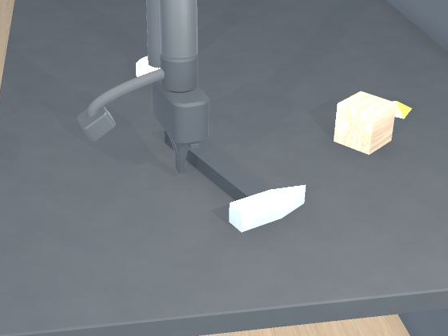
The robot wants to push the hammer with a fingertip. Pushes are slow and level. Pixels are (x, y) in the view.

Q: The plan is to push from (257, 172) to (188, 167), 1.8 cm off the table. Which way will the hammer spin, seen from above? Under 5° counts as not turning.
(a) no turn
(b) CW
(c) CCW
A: c
